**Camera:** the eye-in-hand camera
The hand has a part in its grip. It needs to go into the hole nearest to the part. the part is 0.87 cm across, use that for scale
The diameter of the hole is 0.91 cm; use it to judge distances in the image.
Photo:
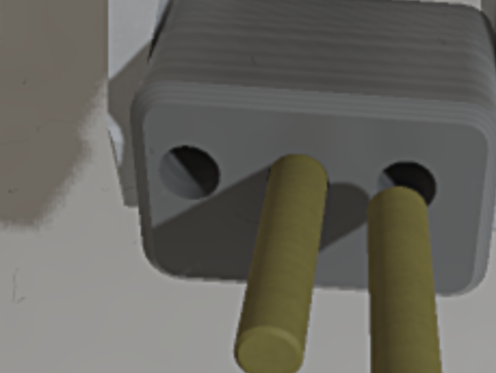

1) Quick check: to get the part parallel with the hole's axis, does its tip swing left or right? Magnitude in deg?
Right, 3°
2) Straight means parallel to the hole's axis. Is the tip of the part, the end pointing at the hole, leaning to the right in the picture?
No
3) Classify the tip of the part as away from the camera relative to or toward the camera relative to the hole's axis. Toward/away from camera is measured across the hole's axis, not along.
Toward
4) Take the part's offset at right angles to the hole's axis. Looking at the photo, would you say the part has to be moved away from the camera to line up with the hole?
Yes
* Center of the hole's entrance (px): [406, 187]
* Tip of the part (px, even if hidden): [396, 210]
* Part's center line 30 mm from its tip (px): [404, 345]
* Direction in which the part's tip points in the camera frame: [-0.06, -0.67, 0.74]
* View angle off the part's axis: 34°
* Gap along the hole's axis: 9.2 mm
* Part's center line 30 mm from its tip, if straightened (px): [390, 339]
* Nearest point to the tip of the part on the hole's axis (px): [405, 221]
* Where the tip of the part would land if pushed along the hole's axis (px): [398, 176]
